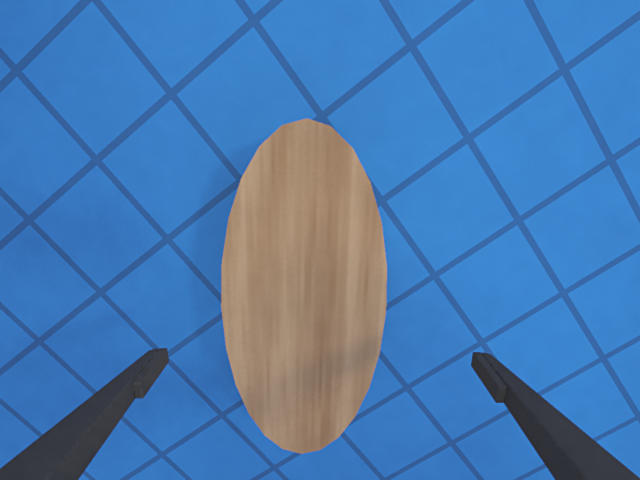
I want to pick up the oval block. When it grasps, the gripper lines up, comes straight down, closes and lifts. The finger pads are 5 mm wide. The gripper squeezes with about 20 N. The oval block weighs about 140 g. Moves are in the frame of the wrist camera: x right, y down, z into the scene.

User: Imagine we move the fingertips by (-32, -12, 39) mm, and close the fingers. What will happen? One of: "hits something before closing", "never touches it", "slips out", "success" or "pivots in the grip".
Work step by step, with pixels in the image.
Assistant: Open fingertips: (132, 294) and (352, 297)
Their height above the table: 21 mm
Way in: a finger hits the oval block at (356, 307).
Answer: hits something before closing

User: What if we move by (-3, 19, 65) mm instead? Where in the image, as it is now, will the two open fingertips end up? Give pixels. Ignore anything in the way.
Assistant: (220, 348) and (407, 351)

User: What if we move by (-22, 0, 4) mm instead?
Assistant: (105, 349) and (395, 353)

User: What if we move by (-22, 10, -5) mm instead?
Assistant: (87, 395) and (404, 399)

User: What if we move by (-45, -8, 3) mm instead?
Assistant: (31, 324) and (324, 327)

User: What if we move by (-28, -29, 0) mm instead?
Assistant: (76, 259) and (378, 263)

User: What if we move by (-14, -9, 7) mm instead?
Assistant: (135, 320) and (418, 323)
